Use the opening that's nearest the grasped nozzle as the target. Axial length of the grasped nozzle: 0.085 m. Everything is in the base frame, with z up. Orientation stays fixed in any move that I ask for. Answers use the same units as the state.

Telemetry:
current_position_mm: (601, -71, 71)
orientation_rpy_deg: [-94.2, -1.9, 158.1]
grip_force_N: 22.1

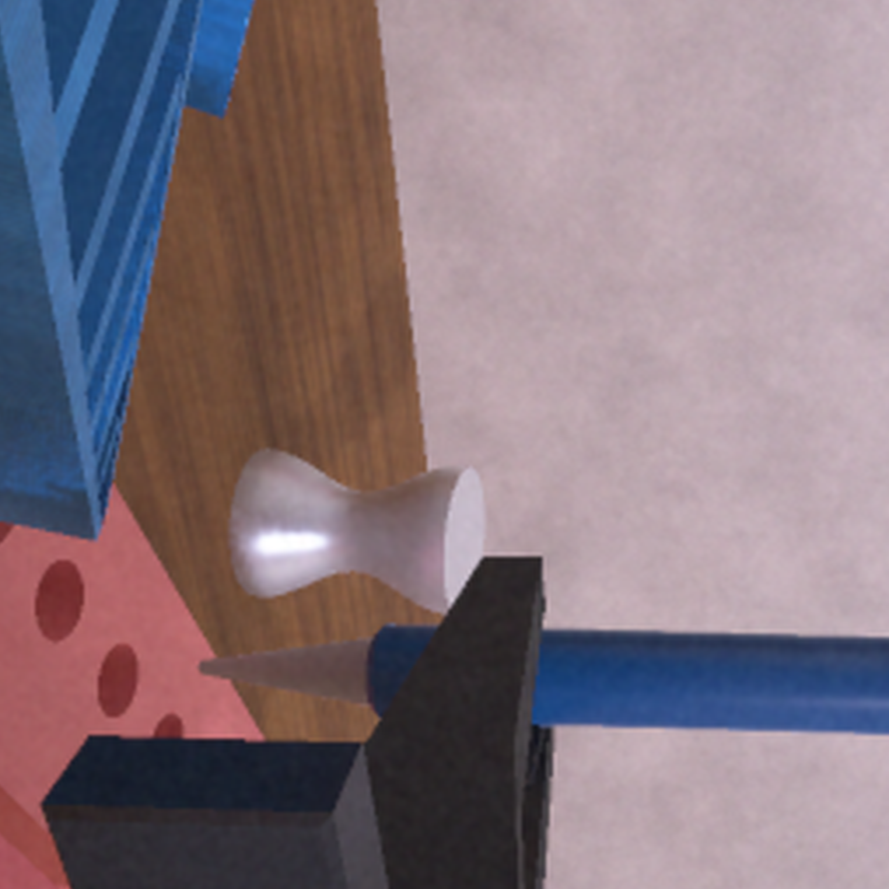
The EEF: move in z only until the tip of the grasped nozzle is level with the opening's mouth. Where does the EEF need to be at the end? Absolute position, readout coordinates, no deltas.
(601, -71, 61)
